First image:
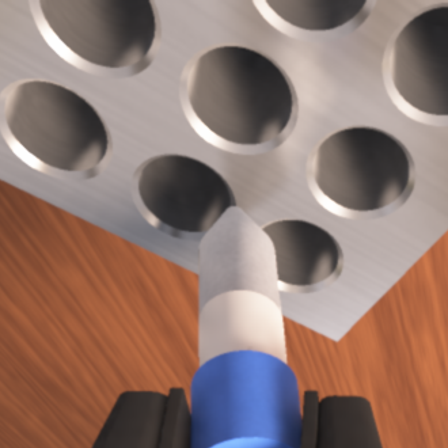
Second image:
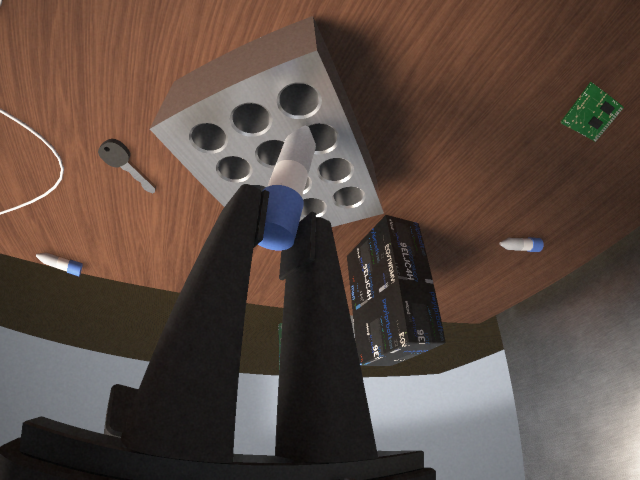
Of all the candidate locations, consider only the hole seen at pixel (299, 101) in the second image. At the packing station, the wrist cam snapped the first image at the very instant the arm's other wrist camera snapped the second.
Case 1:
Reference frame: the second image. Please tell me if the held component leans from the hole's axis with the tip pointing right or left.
Right
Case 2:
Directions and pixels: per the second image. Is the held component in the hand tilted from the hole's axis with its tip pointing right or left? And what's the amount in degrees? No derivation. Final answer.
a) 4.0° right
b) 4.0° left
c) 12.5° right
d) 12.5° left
c
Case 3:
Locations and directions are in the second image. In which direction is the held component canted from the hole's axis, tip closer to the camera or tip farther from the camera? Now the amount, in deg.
1.8° farther
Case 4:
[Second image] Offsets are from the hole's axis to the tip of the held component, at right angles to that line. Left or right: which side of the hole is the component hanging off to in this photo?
right
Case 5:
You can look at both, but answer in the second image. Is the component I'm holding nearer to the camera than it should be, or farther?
It's farther than it should be.
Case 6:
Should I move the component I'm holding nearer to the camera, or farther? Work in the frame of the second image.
I should move it nearer.
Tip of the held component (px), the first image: [234, 214]
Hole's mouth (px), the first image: [295, 258]
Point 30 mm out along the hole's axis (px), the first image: [273, 400]
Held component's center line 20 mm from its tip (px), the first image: [239, 296]
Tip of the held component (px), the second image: [305, 128]
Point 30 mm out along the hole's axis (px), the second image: [299, 155]
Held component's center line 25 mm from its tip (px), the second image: [291, 171]
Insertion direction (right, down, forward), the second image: [-0.05, -0.84, 0.55]
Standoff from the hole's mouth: 0.5 mm
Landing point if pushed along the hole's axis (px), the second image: [305, 127]
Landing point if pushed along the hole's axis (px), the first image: [234, 212]
